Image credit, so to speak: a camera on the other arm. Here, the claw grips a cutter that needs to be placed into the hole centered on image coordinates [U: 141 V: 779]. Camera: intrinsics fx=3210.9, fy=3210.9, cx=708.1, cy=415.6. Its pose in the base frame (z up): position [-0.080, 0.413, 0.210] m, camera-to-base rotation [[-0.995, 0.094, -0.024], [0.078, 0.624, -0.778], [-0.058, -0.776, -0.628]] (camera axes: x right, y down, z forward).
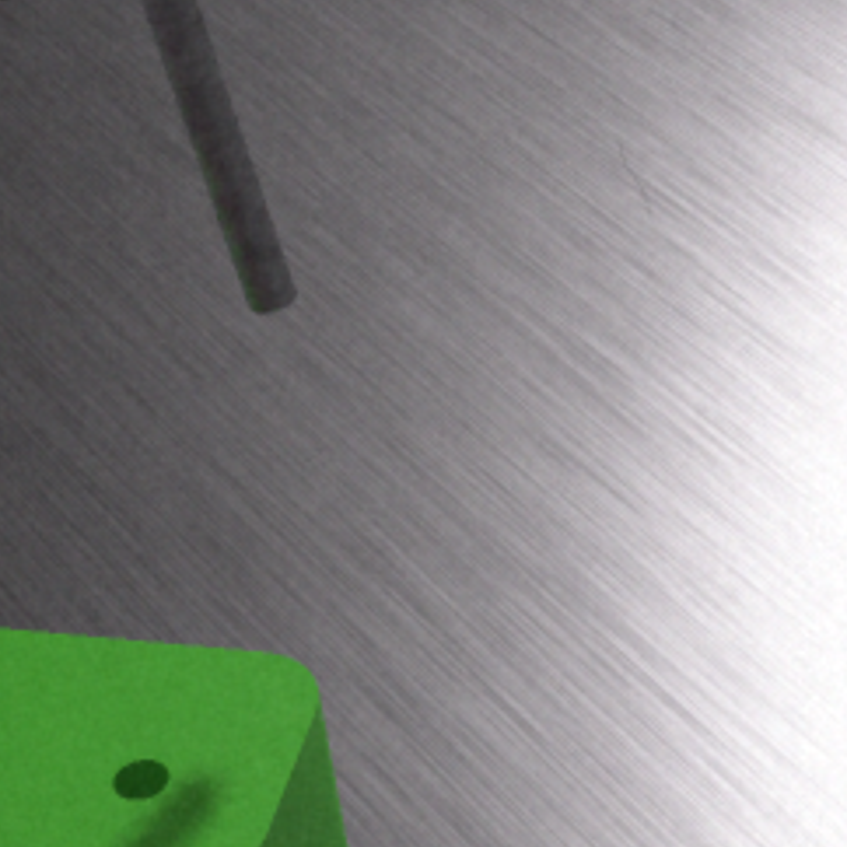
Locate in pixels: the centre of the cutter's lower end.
(274,305)

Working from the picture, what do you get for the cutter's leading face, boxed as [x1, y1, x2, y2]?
[255, 296, 294, 314]

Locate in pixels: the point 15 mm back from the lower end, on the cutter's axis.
(215,134)

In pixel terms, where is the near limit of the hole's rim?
(144,799)

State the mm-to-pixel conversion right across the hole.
12.9

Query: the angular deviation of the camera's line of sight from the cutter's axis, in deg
71.7

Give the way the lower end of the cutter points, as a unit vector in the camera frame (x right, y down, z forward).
[0.26, 0.89, 0.38]

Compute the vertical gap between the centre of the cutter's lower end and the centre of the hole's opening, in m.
0.0254

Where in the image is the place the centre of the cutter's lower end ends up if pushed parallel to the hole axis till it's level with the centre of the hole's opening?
(317,542)

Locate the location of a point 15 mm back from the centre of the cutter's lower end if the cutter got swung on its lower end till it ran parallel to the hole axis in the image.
(247,151)

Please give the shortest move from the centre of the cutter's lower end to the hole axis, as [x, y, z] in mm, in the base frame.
[13.5, 26.7, 0.0]

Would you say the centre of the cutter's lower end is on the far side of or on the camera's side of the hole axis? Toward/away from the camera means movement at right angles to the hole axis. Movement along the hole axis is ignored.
Far side

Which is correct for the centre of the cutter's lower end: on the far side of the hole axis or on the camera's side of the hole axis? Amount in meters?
0.0240 m to the far side

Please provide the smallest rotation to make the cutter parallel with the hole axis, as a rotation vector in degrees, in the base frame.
[-16, -11, 0]

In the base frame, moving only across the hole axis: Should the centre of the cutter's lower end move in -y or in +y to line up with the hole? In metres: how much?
0.0267 m +y

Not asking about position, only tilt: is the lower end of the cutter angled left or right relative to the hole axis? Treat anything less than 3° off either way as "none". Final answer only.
Right

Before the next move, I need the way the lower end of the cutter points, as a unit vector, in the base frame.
[-0.19, 0.28, -0.94]

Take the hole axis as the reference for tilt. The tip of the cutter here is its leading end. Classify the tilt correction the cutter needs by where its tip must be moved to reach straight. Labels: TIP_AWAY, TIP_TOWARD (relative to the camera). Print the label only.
TIP_AWAY

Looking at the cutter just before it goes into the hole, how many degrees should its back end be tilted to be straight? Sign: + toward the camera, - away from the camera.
+17.9°

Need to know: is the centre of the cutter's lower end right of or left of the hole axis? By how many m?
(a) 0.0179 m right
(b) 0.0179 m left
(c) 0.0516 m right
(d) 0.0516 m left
a

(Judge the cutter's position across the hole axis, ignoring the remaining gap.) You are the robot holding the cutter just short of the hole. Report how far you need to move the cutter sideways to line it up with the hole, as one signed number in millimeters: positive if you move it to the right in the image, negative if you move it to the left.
-17.9 mm
